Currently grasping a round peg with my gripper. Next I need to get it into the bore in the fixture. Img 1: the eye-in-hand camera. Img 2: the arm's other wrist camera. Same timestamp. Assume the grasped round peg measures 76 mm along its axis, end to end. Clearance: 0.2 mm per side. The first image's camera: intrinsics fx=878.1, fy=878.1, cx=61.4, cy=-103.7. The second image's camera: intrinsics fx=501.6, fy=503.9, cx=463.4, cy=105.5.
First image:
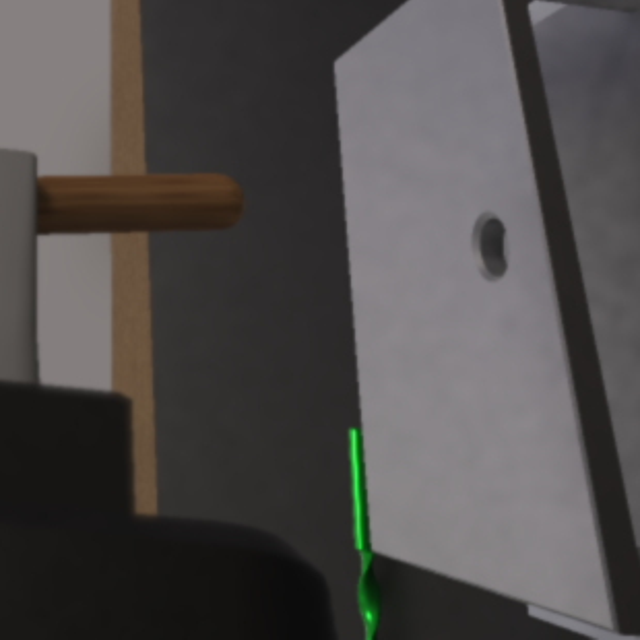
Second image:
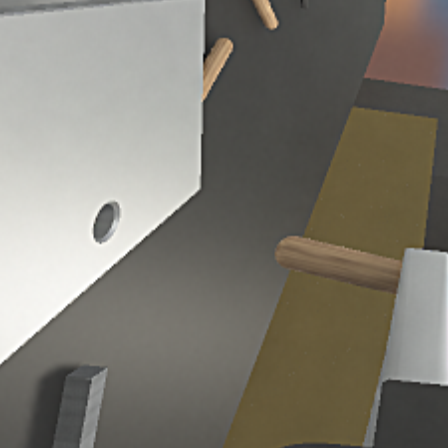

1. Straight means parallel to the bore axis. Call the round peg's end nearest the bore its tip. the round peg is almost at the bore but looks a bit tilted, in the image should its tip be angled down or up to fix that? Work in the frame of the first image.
its tip should be angled down.
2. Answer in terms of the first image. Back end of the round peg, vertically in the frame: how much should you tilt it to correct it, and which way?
7°, up
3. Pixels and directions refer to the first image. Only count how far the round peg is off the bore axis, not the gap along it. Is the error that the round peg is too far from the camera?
No
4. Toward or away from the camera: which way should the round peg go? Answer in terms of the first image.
Away from the camera
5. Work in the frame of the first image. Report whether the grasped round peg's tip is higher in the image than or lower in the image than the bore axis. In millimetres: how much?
higher, 2 mm
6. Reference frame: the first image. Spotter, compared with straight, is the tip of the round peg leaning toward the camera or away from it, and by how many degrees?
Away from the camera, 4°
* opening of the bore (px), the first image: [489, 246]
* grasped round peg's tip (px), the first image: [242, 201]
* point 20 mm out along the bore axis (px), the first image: [361, 231]
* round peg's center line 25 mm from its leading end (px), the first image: [73, 204]
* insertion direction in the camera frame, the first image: [0.99, 0.14, 0.07]
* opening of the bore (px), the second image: [107, 221]
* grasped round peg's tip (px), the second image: [277, 248]
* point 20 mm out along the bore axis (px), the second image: [194, 232]
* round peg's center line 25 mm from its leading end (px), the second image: [375, 272]
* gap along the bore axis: 39 mm
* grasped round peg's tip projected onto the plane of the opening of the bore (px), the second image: [112, 228]
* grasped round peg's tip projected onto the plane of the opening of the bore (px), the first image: [498, 231]
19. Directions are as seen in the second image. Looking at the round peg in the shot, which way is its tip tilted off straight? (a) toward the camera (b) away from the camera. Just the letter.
b
